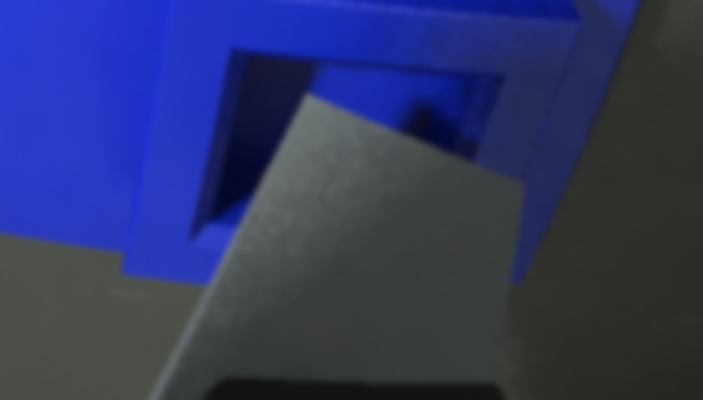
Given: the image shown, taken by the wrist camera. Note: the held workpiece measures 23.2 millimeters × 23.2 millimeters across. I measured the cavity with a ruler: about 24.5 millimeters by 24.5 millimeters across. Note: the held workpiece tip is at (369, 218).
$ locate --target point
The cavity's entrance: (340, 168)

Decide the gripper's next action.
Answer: Tilt the held workpiece's back end 16° to the right and 5° further from the camera, pivoting on its tip. Turn it 9° anticlockwise, as seen from its back end. Move the held workpiece 2 mm to the left and 1 mm nearer to the camera. Then push it straight in.
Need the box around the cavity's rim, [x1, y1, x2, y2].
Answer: [207, 65, 482, 255]
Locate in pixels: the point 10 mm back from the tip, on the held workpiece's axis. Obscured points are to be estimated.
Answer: (347, 285)
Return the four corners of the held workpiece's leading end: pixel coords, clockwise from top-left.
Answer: (307, 92), (524, 182), (422, 326), (229, 244)
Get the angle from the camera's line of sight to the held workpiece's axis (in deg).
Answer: 42°
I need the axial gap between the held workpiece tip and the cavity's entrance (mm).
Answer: 7 mm
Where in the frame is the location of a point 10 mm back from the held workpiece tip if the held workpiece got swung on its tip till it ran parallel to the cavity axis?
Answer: (377, 290)
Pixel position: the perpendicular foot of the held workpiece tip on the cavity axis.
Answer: (344, 216)
